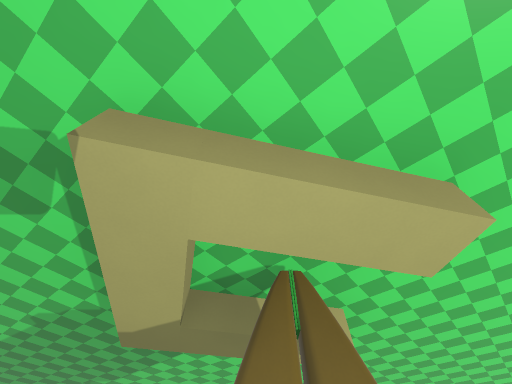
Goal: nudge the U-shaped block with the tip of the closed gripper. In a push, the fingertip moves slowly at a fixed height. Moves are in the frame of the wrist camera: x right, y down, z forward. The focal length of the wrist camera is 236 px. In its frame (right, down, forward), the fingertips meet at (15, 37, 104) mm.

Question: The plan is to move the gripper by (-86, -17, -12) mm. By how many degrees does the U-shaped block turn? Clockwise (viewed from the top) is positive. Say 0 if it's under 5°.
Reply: 0
